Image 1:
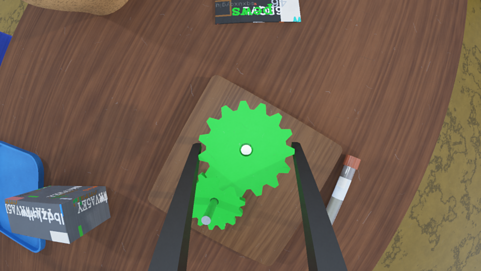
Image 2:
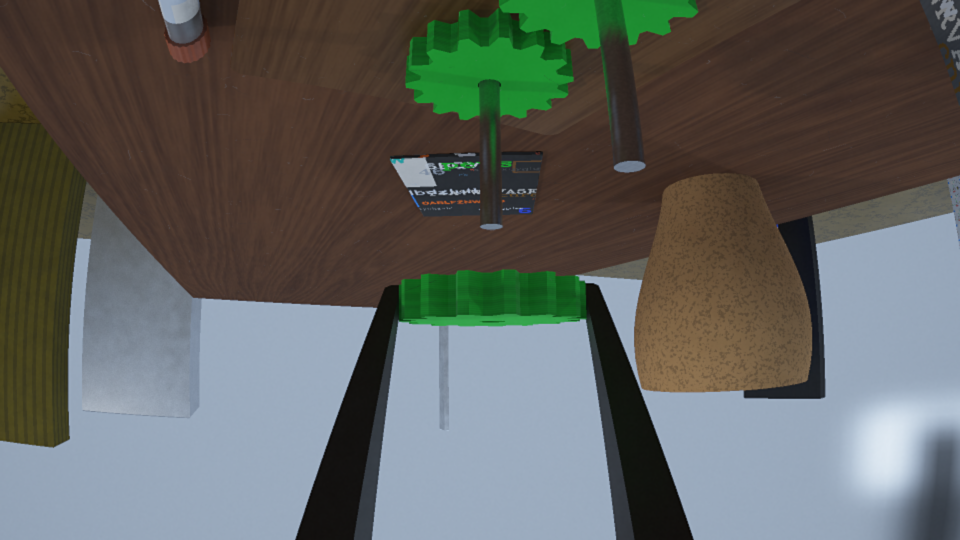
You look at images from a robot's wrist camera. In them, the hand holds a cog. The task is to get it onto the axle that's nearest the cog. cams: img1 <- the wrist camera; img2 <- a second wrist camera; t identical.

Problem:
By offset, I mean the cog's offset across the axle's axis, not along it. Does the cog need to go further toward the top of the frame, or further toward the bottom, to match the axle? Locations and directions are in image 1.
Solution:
Further toward the bottom
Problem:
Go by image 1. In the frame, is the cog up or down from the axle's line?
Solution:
It's up from the line in the frame.
